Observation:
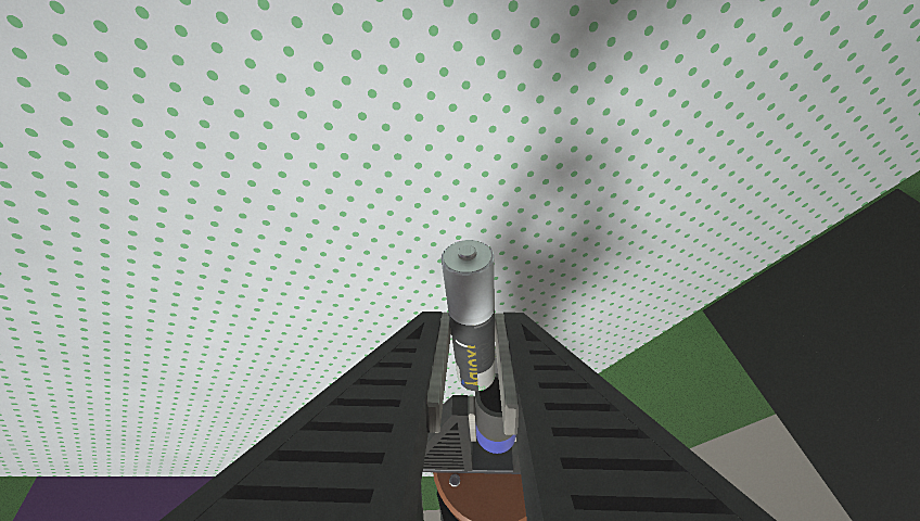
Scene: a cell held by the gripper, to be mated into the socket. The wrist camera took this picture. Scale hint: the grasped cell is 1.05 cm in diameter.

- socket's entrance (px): (498, 394)
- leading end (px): (476, 374)
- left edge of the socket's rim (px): (479, 393)
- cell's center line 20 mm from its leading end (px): (472, 329)
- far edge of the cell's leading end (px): (476, 358)
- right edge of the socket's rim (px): (517, 395)
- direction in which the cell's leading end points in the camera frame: [0.07, 0.74, 0.67]
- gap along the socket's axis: 11.4 mm
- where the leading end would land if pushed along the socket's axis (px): (476, 394)
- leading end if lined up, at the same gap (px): (499, 374)
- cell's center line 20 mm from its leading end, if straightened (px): (475, 330)

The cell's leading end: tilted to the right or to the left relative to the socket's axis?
right

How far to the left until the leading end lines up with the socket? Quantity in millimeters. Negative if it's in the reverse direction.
-6.4

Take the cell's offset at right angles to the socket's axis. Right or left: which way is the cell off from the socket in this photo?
It's off to the left.
